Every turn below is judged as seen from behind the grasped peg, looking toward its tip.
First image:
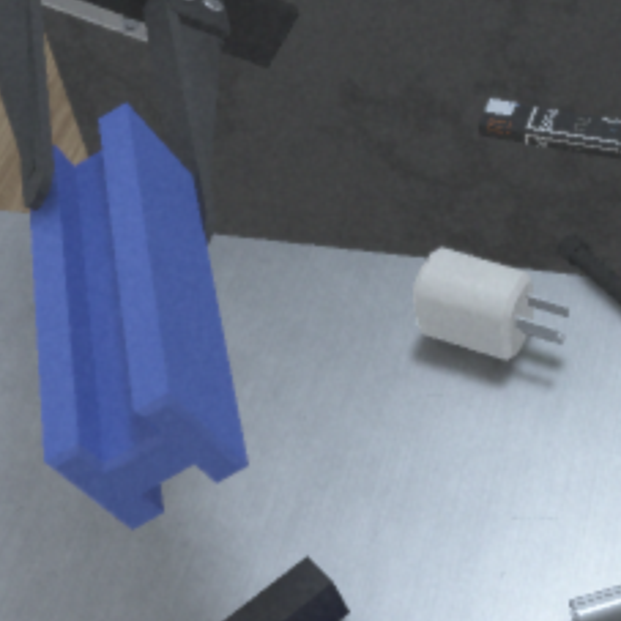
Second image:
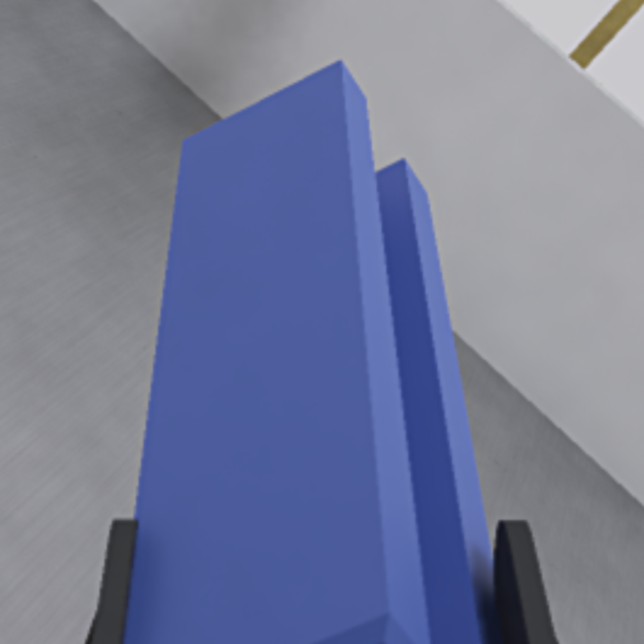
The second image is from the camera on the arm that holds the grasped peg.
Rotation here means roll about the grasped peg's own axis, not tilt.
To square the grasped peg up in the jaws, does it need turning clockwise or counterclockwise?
clockwise
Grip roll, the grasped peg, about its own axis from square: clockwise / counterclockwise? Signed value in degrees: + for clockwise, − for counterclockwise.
-31
